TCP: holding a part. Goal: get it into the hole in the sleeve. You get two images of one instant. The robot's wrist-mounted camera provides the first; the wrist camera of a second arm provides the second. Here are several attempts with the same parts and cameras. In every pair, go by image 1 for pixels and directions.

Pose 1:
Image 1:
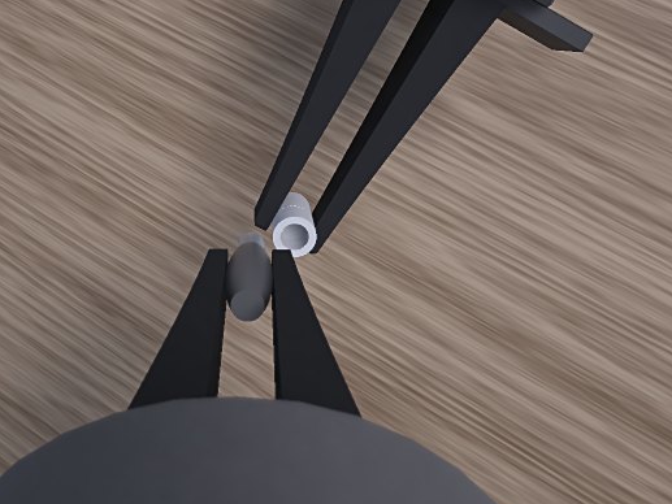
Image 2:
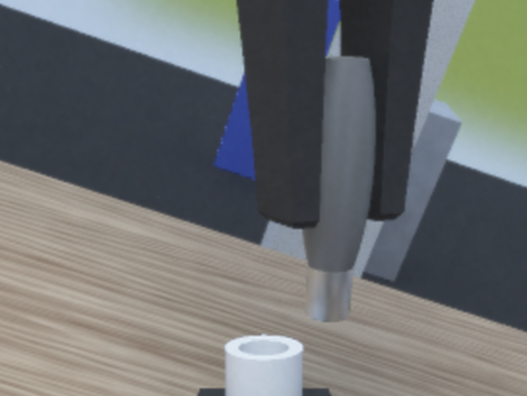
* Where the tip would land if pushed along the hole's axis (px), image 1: [251, 240]

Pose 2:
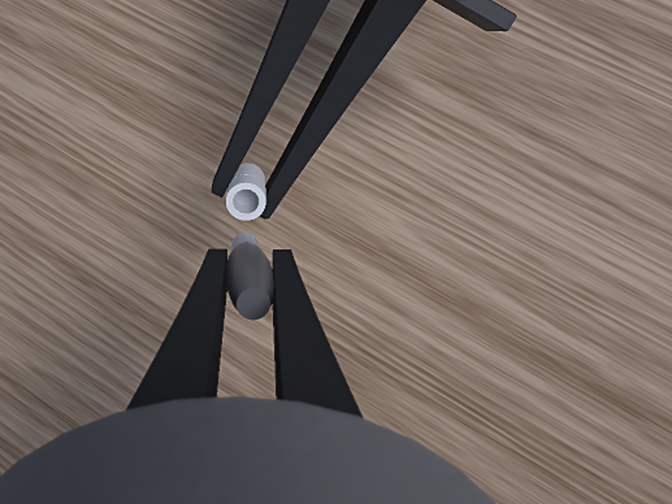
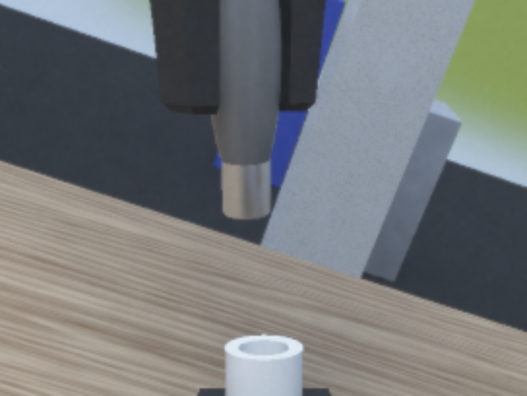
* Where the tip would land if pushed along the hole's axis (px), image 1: [246, 219]
